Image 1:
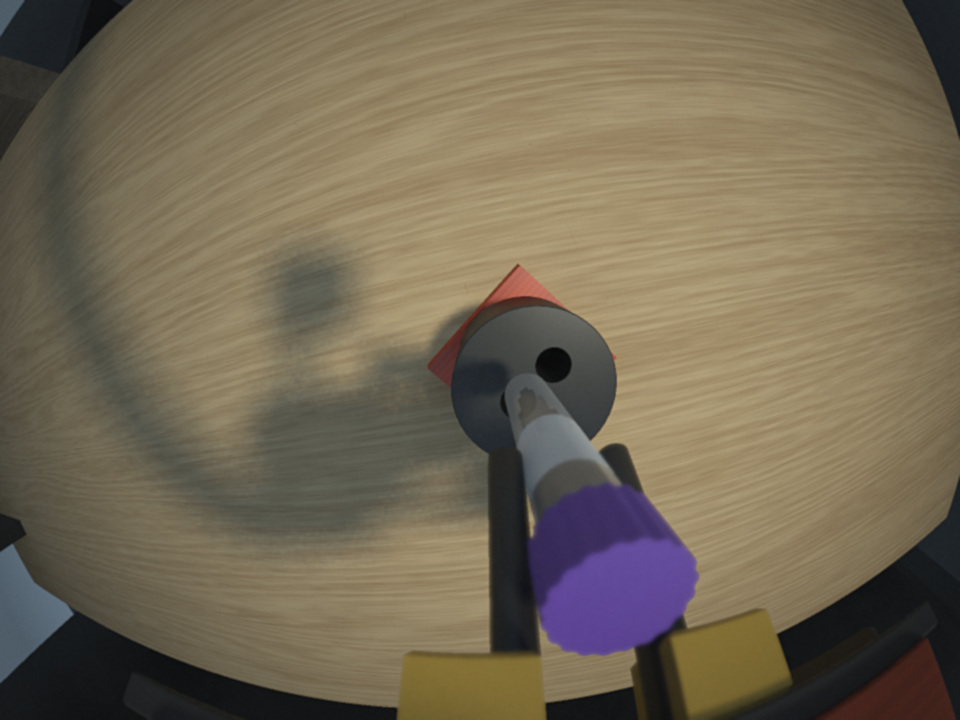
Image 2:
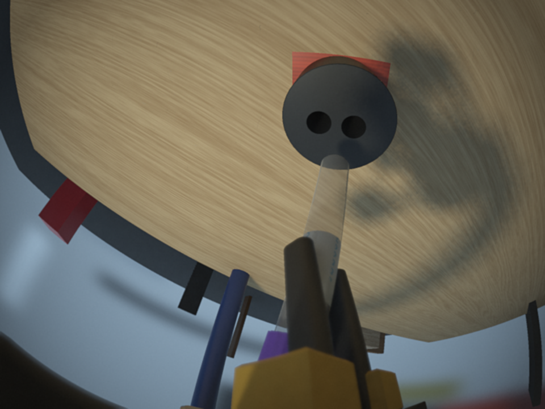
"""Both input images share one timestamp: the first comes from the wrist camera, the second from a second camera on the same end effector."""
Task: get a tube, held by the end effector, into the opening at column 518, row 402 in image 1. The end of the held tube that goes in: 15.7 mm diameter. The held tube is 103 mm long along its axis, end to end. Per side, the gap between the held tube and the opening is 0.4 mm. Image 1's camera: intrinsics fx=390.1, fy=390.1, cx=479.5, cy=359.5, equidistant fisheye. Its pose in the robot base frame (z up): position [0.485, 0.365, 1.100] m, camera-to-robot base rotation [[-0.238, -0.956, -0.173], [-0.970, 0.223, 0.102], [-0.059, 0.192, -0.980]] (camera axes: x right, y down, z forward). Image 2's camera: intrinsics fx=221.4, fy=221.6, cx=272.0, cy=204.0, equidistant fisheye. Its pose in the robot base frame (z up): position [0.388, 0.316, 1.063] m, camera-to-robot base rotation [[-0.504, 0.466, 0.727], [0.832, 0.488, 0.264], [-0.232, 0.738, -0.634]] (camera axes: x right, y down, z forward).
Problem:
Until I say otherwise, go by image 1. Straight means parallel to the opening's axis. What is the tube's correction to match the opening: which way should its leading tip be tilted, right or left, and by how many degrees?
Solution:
Right, 2 degrees
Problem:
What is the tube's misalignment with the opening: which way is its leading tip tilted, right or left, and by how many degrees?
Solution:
Left, 2 degrees
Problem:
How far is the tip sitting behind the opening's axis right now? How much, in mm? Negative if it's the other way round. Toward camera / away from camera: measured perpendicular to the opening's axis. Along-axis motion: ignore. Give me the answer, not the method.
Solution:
-14.5
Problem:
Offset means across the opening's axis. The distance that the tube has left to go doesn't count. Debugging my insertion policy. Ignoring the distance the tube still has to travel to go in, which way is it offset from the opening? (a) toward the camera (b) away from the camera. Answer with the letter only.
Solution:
a
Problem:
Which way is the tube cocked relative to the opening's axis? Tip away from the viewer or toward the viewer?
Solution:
away
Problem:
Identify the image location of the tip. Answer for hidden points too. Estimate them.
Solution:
[526, 394]
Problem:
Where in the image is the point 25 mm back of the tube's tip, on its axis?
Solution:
[536, 414]
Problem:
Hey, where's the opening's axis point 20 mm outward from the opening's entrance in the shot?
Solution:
[522, 419]
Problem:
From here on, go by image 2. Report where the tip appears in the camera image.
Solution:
[335, 165]
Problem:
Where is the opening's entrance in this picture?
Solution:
[353, 127]
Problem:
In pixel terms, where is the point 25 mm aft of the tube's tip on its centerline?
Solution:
[330, 196]
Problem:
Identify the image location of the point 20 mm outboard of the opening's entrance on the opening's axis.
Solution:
[356, 141]
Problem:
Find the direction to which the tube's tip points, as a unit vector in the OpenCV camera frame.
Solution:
[0.30, -0.71, 0.63]
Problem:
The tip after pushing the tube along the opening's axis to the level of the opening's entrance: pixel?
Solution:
[335, 138]
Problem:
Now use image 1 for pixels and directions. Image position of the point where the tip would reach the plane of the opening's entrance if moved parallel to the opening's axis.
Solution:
[518, 370]
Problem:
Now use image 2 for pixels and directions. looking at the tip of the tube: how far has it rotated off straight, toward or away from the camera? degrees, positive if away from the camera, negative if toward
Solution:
-2°
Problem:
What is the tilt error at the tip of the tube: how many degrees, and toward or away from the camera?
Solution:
2° toward the camera
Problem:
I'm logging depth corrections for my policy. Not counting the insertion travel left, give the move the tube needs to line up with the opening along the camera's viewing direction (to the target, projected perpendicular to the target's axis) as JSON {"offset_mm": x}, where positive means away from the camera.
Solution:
{"offset_mm": -7.9}
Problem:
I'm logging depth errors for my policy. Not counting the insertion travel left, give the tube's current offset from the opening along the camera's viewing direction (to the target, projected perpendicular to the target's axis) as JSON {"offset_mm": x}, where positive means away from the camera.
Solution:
{"offset_mm": 7.9}
